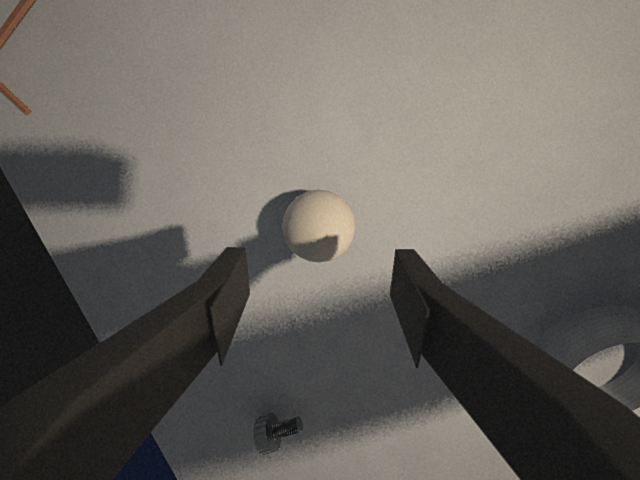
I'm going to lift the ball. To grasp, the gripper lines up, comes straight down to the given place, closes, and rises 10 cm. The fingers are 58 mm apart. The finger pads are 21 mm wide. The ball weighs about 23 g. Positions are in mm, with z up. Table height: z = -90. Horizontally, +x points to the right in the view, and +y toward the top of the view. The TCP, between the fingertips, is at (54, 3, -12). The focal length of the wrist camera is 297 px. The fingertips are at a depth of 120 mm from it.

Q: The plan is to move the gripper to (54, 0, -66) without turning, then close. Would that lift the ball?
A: Yes
